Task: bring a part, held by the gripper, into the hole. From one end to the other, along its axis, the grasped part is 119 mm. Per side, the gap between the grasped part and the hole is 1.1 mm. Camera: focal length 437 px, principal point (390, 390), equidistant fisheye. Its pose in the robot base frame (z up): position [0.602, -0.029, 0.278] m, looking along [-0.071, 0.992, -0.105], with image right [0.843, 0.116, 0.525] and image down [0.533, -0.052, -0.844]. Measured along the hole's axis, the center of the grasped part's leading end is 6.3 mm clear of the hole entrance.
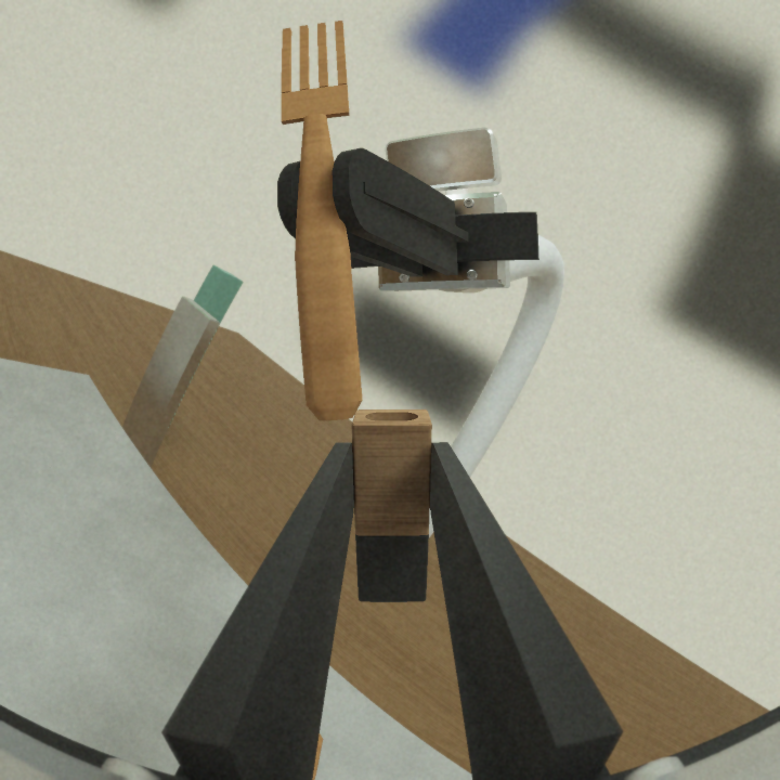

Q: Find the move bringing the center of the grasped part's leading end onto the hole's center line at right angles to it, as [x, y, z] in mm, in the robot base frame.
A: [6.8, 27.5, 8.8]
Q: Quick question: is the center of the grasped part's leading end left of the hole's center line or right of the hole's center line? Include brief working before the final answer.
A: Leading end at (335, 419), hole at (391, 416)
Gap along the axis ≈ 6.3 mm
Pushed straight in, it lands at (336, 444)
Its miss has a component of 54.9 px left
Scale that way ≈ 3.67 px/mm
Offset = 54.9 / 3.67 = 15.0 mm
Answer: left
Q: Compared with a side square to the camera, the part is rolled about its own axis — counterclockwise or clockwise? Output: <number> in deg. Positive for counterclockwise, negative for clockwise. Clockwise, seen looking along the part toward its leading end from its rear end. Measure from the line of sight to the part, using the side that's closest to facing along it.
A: -8
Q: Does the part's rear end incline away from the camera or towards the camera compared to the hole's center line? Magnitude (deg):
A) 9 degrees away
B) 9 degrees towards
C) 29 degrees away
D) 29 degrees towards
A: A
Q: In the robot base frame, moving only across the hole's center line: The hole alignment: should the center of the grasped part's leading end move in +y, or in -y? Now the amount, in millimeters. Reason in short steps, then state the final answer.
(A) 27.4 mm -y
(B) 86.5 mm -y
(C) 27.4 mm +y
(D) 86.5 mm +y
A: Move right ≈ 14.9 mm, along [0.83, 0.17, 0.53]
Move away from the camera ≈ 25.6 mm, along [-0.22, 0.97, 0.03]
y: 14.9 × 0.17 + 25.6 × 0.97 = 27.4 mm
Answer: C
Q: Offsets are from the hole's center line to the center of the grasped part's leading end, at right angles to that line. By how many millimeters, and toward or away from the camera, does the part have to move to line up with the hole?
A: 25.6 mm away from the camera.
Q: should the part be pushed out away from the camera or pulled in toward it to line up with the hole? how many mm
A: pushed out away from the camera, 25.6 mm
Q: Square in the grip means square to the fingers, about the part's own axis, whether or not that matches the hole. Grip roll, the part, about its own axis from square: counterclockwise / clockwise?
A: counterclockwise
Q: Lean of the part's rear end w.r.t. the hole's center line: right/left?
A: left
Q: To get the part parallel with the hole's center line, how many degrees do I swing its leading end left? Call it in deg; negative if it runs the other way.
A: 4
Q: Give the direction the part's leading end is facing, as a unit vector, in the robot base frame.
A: [0.60, 0.00, -0.80]
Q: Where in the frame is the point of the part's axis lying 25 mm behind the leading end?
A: (326, 315)
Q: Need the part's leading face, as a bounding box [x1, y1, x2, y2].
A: [319, 417, 352, 421]
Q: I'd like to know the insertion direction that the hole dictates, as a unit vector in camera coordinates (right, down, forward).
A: [0.00, 0.98, 0.20]
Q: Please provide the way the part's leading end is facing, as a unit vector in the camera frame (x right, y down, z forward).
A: [0.09, 1.00, 0.04]
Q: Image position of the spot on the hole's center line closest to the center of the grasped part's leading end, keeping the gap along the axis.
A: (391, 395)
